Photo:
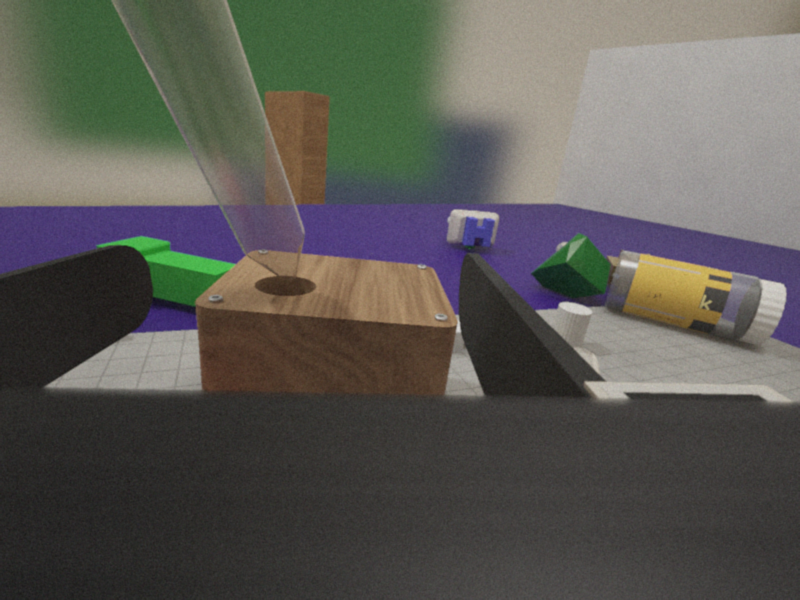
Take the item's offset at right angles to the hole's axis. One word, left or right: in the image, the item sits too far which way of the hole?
right
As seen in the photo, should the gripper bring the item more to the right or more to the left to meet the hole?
It should bring it more to the left.
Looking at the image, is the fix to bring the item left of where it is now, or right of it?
The fix is to bring it left.
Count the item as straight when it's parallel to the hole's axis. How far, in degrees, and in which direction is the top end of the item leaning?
17° to the left
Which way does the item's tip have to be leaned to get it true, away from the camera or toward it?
Toward
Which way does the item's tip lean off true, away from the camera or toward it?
Away
